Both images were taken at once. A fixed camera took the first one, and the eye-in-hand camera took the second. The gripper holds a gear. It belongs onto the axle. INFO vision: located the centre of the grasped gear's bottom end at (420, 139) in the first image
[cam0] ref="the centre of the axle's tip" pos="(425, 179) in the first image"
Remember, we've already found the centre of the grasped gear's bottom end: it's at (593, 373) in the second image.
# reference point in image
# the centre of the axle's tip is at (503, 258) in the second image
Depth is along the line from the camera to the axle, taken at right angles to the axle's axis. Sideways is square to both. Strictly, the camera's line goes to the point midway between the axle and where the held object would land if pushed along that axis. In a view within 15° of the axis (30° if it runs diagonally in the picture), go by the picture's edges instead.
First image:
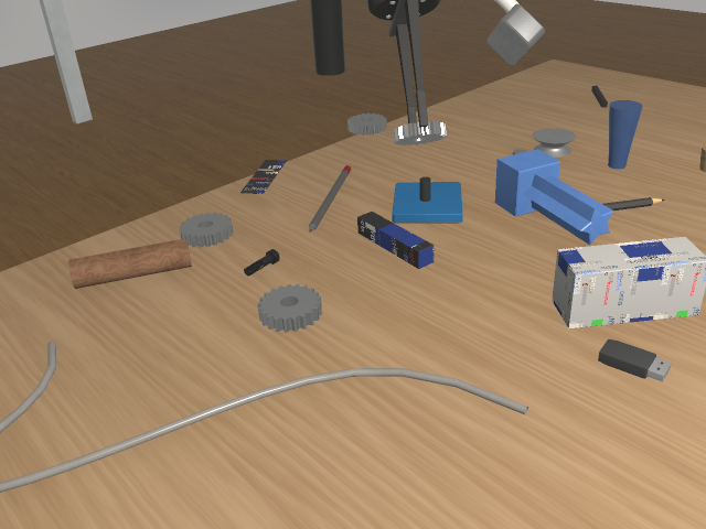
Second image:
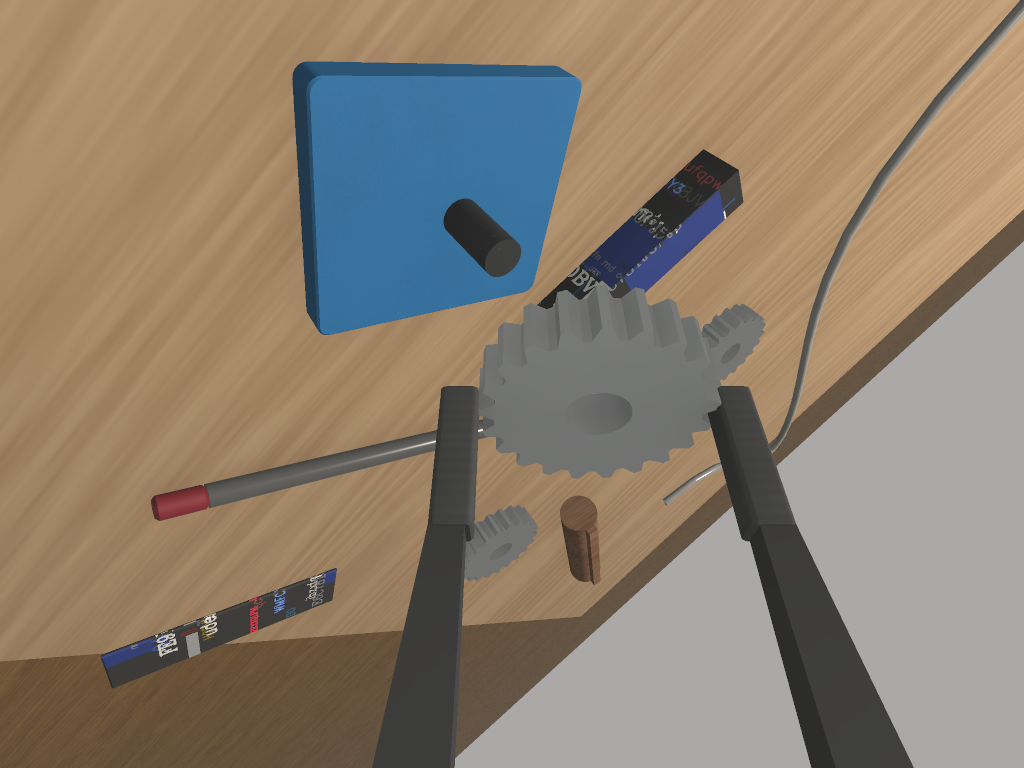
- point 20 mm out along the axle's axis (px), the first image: (425, 159)
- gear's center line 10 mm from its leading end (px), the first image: (419, 129)
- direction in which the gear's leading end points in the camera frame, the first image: [0.11, 0.99, -0.02]
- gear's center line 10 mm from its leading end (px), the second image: (597, 408)
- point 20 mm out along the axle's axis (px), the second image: (548, 303)
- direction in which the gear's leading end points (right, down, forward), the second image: [0.00, -0.76, 0.65]
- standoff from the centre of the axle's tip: 40 mm
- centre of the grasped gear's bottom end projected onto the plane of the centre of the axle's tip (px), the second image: (497, 275)
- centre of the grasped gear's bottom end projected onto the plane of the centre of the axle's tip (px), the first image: (420, 178)
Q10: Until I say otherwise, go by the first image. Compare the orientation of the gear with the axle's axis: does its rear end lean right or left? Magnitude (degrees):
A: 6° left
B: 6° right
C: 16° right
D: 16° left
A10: A
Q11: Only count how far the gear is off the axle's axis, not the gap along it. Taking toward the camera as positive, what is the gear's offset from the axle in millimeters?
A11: -1 mm
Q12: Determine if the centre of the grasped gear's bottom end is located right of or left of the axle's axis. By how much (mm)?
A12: left, 5 mm
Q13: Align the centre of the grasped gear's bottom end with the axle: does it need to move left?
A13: no
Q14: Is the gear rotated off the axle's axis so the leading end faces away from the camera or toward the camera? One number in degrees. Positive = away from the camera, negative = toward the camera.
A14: -32
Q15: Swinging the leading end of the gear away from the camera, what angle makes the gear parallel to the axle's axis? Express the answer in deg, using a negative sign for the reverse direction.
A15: 32
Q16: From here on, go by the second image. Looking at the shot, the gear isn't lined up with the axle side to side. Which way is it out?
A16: Left
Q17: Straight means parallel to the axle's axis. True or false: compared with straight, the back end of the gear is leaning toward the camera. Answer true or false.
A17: true
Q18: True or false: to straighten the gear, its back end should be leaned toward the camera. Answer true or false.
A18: false
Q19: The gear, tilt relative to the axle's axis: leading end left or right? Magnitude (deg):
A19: right, 27°
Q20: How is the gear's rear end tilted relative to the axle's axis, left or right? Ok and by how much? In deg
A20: left, 27°
